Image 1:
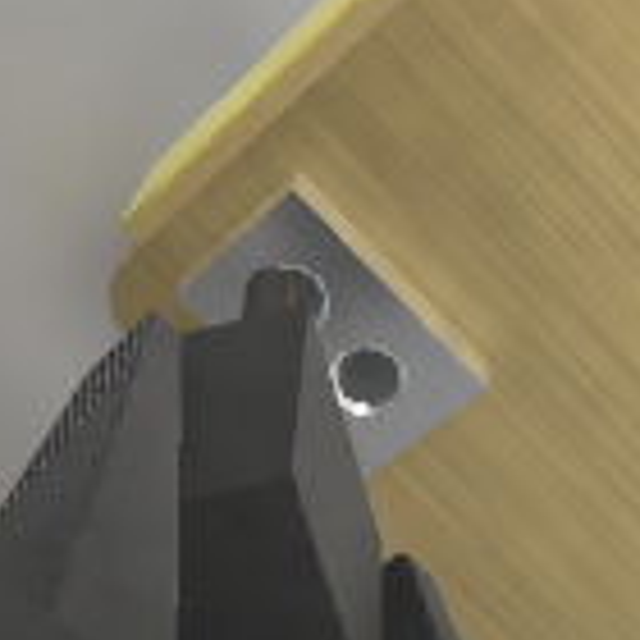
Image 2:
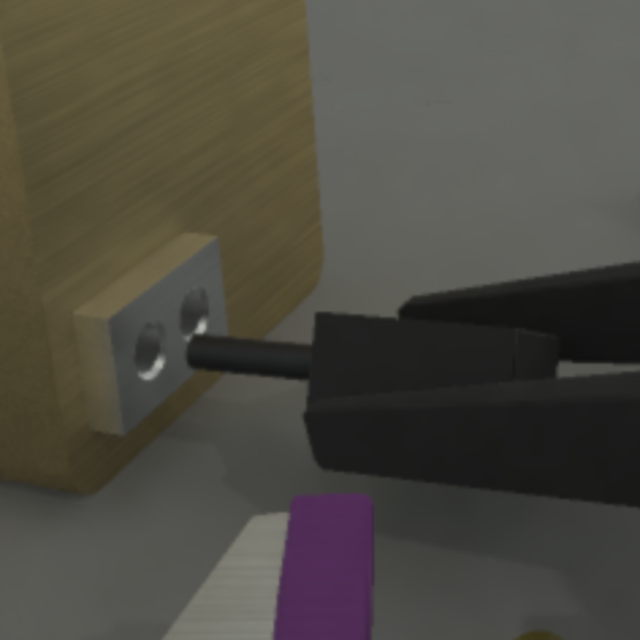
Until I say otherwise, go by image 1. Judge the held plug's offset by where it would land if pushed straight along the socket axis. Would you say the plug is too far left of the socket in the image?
Yes
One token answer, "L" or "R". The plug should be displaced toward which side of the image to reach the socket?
R
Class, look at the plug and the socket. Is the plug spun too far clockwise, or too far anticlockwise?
clockwise
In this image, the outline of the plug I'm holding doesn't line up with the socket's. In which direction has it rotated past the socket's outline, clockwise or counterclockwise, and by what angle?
Clockwise, 28°.
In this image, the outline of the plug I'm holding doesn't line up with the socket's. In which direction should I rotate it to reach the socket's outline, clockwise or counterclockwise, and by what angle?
Counterclockwise, 28°.
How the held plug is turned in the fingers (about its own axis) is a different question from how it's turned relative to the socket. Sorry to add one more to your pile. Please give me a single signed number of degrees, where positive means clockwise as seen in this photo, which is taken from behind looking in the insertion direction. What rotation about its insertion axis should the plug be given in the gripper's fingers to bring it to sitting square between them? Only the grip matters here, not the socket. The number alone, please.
-28
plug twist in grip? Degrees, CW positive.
+28°
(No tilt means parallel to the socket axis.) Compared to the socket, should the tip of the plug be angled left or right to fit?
Right.
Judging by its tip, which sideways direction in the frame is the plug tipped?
Left
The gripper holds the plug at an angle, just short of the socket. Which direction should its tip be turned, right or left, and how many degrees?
Right, 3 degrees
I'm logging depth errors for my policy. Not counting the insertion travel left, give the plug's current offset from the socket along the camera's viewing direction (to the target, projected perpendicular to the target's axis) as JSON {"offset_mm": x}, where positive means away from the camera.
{"offset_mm": -3.9}
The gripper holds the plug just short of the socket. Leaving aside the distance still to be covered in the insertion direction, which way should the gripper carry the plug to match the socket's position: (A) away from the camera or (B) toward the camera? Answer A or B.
A
